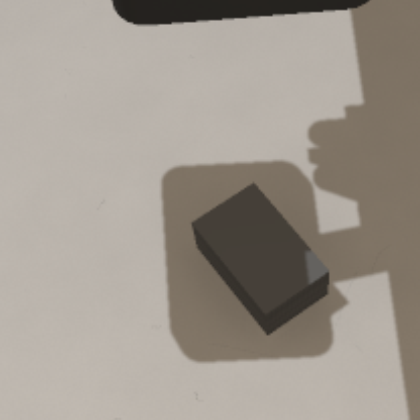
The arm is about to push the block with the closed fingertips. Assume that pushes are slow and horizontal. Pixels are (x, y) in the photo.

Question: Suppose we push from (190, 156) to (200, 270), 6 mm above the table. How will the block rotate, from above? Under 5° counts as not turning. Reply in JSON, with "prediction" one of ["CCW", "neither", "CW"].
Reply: {"prediction": "CCW"}
